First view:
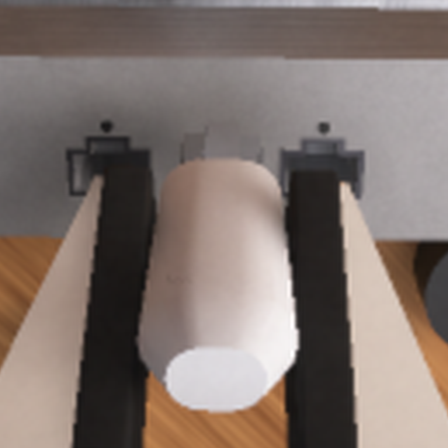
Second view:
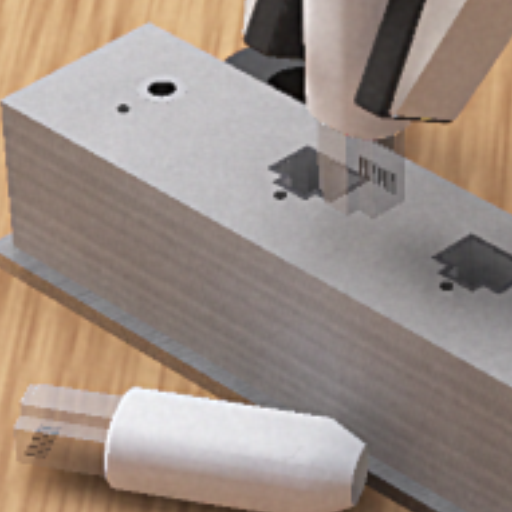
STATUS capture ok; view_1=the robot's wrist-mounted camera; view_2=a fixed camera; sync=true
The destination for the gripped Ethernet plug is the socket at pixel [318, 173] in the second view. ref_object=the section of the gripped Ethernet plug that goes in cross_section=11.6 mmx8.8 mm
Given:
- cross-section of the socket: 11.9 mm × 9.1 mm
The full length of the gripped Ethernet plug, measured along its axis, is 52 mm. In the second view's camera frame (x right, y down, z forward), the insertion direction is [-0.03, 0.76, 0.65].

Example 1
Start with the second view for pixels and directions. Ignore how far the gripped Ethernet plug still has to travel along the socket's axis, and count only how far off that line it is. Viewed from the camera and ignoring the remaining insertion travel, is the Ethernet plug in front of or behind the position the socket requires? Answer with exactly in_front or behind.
in_front
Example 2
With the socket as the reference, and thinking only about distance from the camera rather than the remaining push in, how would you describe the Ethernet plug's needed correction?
Further from the camera
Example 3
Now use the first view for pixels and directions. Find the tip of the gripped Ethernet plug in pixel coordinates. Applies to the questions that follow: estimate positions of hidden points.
(221, 152)
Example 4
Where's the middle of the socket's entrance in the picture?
(321, 174)
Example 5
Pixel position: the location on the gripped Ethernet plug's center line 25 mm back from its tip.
(219, 237)
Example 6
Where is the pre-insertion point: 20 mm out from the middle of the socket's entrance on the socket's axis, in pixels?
(334, 237)
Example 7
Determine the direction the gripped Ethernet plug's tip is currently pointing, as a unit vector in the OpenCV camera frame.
[0.01, -0.43, 0.90]
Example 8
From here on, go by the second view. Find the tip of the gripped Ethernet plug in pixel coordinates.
(361, 195)
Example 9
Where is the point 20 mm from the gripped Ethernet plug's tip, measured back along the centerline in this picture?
(359, 83)
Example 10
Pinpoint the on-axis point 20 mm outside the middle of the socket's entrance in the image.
(316, 64)
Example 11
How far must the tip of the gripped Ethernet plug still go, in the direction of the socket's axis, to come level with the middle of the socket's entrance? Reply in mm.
7.2 mm
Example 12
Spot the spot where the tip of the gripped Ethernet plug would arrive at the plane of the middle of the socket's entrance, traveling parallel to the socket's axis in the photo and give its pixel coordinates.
(362, 235)
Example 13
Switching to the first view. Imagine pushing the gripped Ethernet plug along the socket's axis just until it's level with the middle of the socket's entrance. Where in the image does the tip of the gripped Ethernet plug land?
(222, 133)
